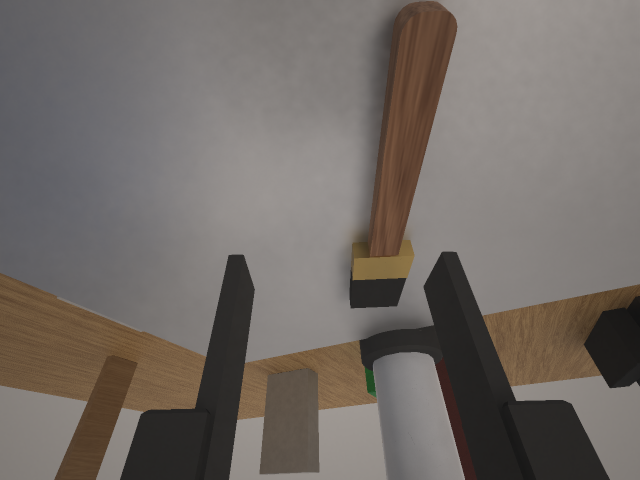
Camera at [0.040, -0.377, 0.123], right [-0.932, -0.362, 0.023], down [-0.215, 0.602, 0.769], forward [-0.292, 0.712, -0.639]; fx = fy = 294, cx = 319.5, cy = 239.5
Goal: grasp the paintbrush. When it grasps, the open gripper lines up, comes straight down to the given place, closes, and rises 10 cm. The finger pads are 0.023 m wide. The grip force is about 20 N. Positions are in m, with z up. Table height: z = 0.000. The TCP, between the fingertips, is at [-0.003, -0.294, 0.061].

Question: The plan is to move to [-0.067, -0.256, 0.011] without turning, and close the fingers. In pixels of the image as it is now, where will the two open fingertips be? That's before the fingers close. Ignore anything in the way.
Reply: [349, 255] and [455, 254]

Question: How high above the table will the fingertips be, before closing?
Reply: 0.011 m

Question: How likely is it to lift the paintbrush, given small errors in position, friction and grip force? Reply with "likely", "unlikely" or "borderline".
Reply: borderline
